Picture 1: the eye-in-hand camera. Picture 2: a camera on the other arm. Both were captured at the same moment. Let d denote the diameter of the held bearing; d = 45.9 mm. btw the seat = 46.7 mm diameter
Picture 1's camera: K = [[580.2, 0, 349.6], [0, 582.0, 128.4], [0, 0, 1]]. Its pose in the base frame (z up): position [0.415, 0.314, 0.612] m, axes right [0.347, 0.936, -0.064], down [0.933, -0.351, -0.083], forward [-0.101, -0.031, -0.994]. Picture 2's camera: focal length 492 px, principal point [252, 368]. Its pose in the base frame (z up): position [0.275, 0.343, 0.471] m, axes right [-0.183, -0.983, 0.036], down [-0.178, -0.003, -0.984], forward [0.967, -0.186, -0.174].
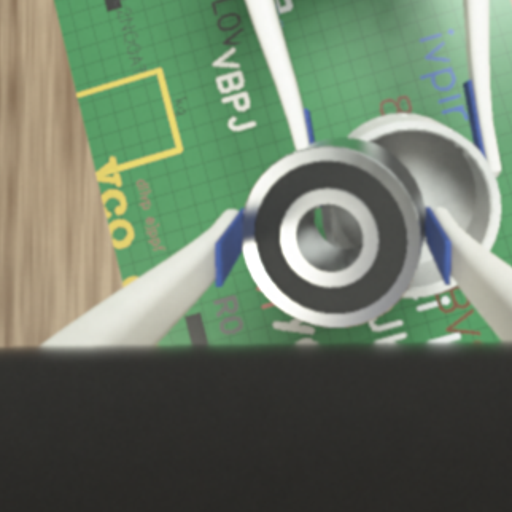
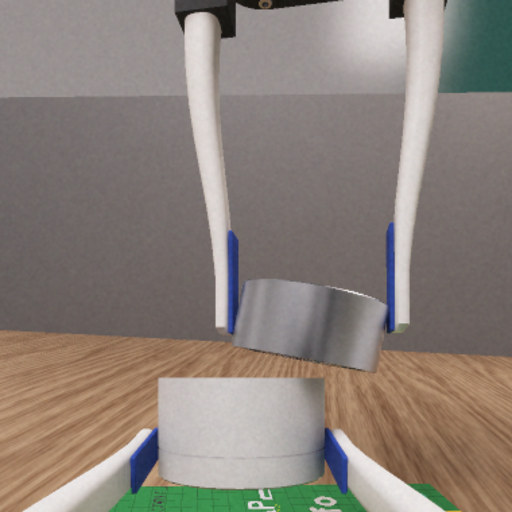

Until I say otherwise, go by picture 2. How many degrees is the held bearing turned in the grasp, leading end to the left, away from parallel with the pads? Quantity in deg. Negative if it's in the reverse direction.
11

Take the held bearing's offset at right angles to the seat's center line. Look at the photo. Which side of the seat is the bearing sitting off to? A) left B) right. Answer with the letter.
B

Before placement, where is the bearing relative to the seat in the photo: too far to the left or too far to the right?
It's too far to the right.

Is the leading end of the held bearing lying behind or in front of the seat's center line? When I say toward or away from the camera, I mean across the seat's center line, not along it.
In front

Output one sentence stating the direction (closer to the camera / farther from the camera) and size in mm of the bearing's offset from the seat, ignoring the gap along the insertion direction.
The bearing is 1.8 mm closer to the camera.

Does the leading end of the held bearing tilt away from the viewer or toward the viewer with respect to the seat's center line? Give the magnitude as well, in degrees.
Away, 2°

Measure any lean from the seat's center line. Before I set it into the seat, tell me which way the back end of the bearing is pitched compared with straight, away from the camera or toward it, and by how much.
Toward the camera by 2°

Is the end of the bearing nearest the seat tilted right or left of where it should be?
left

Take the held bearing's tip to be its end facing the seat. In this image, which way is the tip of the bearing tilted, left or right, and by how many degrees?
Left, 11 degrees
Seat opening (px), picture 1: [411, 210]
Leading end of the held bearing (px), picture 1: [344, 218]
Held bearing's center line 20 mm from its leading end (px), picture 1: [328, 238]
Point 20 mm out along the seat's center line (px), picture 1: [419, 229]
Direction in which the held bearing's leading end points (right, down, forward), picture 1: [0.18, -0.09, 0.98]
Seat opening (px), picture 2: [241, 377]
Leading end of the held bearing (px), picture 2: [302, 359]
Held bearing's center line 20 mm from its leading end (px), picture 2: [314, 296]
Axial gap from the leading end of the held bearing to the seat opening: 5.7 mm
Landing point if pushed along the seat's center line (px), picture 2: [302, 377]
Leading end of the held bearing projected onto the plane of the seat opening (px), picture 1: [344, 213]
